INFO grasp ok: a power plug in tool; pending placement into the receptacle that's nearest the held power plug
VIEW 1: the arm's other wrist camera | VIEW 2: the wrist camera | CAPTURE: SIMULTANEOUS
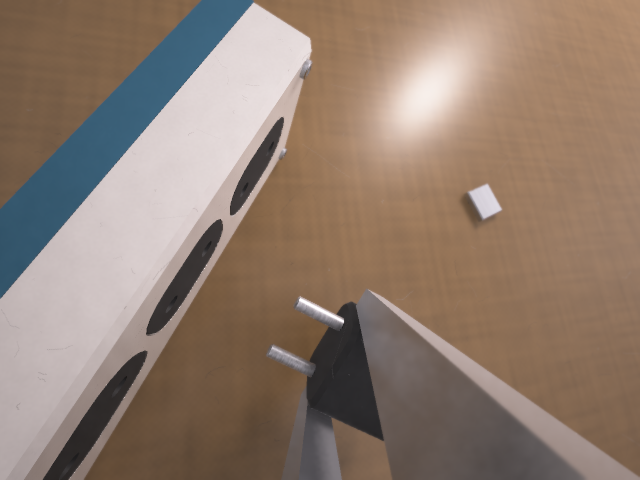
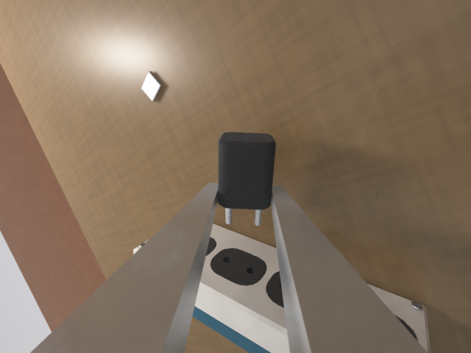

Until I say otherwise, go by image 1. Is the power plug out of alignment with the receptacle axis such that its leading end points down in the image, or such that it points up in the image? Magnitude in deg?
0°

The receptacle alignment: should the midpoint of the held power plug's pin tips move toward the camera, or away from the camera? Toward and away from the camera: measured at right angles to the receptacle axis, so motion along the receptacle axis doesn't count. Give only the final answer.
Toward

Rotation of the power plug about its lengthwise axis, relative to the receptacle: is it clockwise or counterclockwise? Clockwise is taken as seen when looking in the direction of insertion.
Counterclockwise

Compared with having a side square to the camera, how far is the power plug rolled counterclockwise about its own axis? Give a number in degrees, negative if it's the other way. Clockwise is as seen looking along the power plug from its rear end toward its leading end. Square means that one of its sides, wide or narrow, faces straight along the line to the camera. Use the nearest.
27
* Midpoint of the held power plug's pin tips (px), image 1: (281,326)
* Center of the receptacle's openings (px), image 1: (189,275)
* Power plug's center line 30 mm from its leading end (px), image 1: (361,365)
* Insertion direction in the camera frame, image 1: [-0.87, -0.47, -0.12]
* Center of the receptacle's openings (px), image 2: (238,264)
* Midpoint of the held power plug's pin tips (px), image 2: (243,223)
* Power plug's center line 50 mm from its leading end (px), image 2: (246,149)
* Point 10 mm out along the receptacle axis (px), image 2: (238,253)
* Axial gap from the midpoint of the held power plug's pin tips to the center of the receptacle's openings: 32.6 mm
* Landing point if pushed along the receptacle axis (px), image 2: (241,264)
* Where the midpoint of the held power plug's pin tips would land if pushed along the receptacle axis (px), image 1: (188,280)
